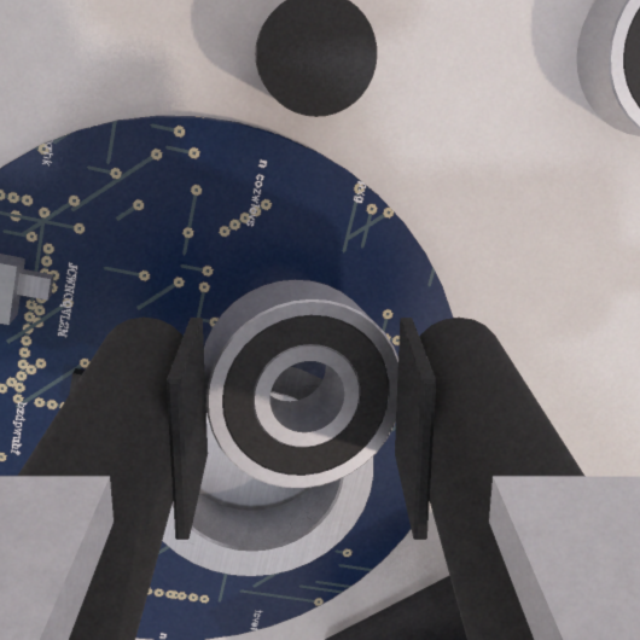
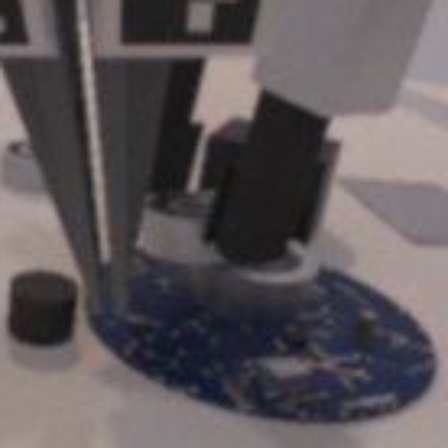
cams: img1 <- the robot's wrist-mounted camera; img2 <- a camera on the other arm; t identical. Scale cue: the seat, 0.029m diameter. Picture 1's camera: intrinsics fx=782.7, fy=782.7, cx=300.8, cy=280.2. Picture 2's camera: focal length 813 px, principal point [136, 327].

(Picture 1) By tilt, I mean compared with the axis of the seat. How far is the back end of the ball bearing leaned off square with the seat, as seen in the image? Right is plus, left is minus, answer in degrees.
7.1°
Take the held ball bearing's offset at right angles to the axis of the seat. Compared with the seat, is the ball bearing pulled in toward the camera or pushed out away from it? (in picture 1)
Pulled in
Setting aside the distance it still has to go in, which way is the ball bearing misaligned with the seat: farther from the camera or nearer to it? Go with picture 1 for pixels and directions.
Nearer
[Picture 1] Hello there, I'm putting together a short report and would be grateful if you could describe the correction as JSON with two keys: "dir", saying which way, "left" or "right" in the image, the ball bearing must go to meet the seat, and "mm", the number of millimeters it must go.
{"dir": "left", "mm": 7.4}
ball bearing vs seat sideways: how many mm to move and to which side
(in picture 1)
7.4 mm, left
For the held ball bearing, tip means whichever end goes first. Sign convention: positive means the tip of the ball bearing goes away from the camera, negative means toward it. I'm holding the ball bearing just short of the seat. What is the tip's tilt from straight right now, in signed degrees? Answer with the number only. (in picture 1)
2.0
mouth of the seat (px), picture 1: [255, 473]
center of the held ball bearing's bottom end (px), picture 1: [292, 368]
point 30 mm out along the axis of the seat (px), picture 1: [259, 592]
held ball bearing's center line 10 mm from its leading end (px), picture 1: [304, 392]
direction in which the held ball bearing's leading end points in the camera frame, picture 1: [-0.19, -0.23, 0.95]
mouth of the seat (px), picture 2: [252, 251]
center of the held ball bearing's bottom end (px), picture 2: [192, 246]
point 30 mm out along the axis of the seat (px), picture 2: [274, 152]
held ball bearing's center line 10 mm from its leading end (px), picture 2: [194, 212]
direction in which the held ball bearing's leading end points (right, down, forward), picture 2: [-0.03, 0.90, 0.43]
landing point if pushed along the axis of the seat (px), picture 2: [190, 254]
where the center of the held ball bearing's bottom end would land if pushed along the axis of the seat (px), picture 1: [291, 362]
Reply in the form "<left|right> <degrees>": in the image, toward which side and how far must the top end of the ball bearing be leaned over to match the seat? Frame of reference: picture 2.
right 6.9
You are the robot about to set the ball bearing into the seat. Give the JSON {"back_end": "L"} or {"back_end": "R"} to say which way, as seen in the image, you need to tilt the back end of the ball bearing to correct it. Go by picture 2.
{"back_end": "R"}
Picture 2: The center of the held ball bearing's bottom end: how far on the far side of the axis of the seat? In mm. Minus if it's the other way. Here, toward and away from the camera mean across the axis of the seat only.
-11.1
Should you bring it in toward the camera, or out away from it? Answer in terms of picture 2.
Out away from it
